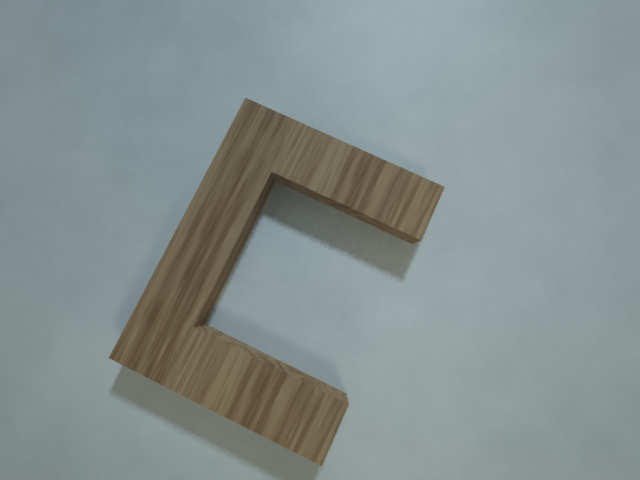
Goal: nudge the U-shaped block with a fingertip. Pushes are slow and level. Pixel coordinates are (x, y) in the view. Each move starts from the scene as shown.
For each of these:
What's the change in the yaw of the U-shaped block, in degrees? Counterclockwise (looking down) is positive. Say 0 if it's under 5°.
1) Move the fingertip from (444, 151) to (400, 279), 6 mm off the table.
-27
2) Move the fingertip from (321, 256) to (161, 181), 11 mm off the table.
25
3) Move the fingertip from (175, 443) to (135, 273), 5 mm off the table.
-26
